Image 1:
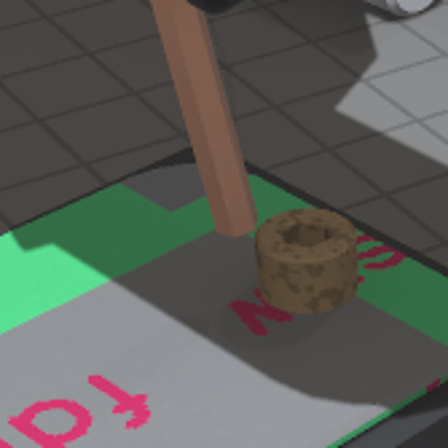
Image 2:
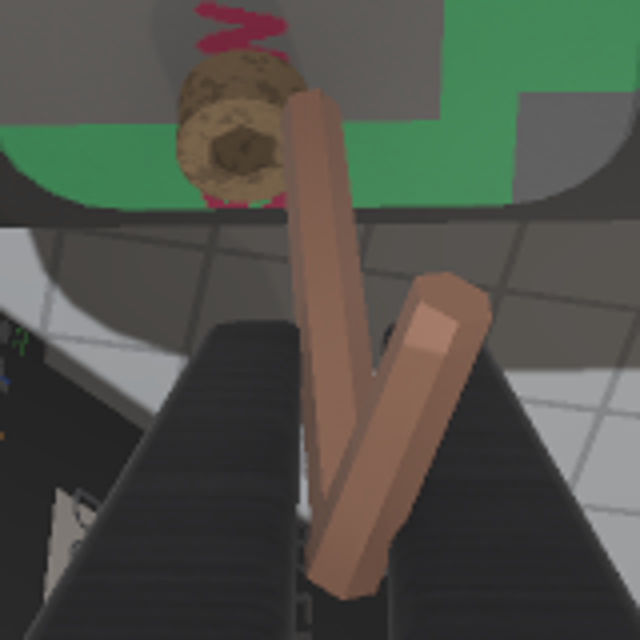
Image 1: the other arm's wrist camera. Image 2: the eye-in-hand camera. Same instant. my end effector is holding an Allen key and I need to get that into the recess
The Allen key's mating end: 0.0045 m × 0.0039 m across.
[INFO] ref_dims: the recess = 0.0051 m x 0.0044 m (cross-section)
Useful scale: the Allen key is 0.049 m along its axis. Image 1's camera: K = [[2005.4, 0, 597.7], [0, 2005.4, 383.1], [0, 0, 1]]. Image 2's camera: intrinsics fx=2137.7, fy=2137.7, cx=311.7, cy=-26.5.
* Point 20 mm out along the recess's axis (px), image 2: (238, 346)
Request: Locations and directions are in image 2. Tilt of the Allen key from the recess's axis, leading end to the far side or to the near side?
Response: Far side
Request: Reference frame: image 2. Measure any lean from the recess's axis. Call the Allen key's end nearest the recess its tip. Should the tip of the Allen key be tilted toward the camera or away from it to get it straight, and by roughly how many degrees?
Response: Toward the camera, 9°
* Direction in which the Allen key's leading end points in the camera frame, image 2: [-0.05, -0.44, 0.90]
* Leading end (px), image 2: (309, 112)
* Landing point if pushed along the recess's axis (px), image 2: (309, 108)
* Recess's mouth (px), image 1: (305, 232)
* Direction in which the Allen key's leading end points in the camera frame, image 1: [0.10, 0.74, 0.66]
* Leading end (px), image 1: (238, 226)
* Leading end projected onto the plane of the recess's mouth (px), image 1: (238, 230)
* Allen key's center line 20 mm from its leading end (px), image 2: (325, 263)
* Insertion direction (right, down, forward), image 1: [-0.03, 0.81, 0.59]
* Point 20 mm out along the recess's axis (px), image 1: (294, 52)
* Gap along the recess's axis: 0 mm
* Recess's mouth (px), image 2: (243, 155)
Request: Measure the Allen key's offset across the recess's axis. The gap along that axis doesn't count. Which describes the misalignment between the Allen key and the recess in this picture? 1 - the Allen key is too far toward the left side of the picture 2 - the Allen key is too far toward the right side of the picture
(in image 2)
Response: 2
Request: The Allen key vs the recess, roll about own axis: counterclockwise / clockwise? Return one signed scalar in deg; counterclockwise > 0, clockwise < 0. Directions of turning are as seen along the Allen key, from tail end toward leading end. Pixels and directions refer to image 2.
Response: -19
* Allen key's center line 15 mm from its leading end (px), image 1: (203, 101)
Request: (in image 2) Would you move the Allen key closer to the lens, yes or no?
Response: No
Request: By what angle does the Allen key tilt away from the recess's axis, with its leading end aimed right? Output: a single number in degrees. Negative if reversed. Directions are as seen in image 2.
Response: -2
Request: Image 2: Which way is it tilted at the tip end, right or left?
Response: left
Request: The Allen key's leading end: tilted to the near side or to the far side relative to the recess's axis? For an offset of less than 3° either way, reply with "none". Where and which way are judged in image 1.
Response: Far side
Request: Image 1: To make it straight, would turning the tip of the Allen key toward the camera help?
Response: Yes
